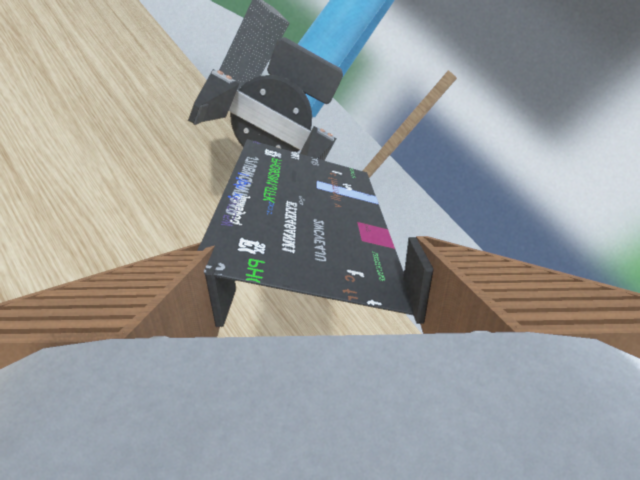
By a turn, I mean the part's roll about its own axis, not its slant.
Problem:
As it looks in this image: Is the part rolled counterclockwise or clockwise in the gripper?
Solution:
Clockwise
